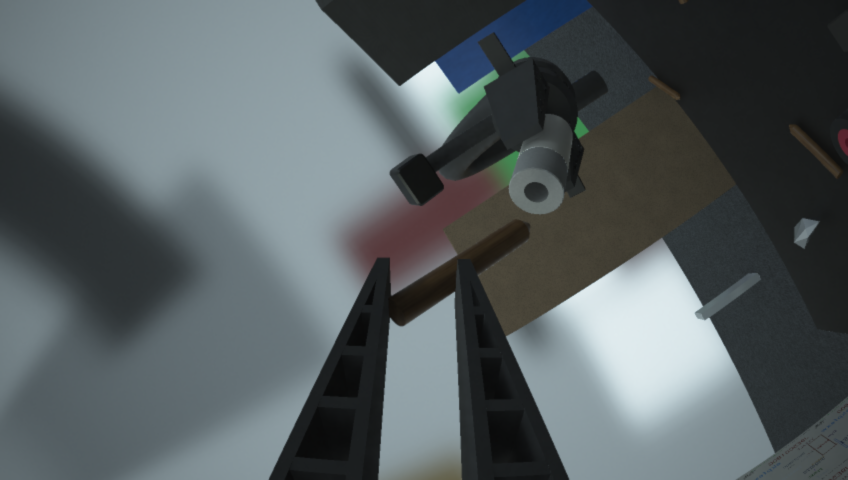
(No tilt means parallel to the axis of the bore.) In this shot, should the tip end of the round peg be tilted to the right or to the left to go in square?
It should be tilted to the left.
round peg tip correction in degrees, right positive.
-28.1
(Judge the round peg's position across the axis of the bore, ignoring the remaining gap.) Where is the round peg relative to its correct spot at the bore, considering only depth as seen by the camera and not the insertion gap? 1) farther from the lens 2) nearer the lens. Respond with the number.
1
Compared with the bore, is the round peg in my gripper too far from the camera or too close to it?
It's too far from the camera.
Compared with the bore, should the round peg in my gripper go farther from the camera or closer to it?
It should go closer to the camera.
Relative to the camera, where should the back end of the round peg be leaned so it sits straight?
Away from the camera
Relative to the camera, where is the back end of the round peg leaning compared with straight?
Toward the camera
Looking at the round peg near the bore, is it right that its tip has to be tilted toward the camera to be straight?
Yes
